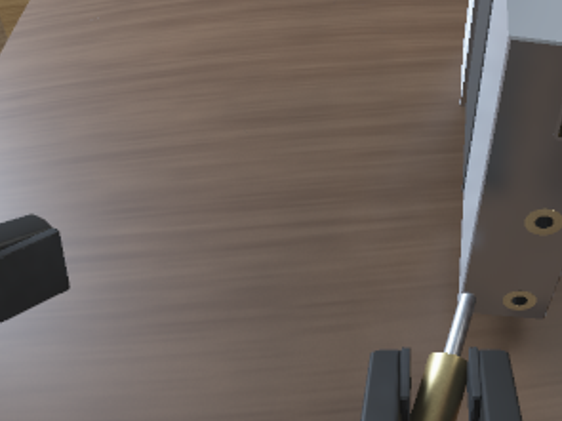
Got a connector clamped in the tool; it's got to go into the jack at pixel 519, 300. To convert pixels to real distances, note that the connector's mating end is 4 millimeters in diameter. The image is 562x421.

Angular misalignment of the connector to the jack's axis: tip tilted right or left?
right

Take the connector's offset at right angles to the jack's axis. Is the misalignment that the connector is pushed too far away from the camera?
No

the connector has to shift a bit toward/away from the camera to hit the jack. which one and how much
away, 14.3 mm

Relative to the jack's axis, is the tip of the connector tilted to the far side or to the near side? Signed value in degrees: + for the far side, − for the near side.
-3.9

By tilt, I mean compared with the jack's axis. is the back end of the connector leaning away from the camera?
yes

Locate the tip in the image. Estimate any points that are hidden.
(469, 295)

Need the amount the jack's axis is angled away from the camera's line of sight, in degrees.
55.8°

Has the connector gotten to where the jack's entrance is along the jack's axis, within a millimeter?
no

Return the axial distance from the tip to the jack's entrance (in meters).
0.0084 m

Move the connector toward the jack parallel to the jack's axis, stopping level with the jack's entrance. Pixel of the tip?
(470, 267)

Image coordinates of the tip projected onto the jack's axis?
(519, 327)
